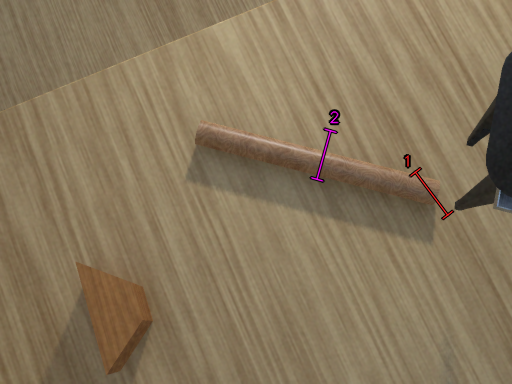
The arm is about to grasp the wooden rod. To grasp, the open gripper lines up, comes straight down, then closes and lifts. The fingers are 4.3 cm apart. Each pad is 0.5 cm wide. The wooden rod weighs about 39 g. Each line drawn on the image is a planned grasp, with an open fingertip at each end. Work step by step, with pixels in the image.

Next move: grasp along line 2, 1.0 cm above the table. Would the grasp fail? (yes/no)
Open fingertips: [317, 179] and [330, 130]
Way in: clear.
The fingers overlap it by 1.1 cm from their tips.
Width at the pads: 2.0 cm
Once gripped, the pads press on it head-on.
Weight: about 39 g
Center of mass: [315, 162], 0.5 cm horizontally from the middle of where it's gripped
The pads can hold that.
Answer: no
